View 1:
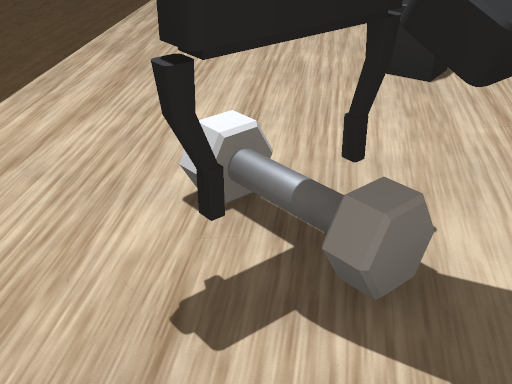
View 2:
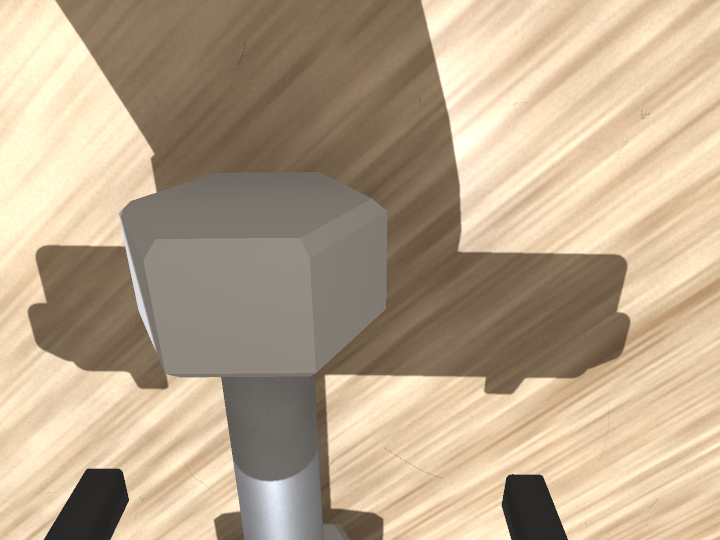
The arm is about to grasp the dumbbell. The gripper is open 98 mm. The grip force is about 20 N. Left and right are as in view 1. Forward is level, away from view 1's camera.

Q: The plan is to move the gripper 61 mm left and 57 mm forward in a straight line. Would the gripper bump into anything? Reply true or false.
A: false
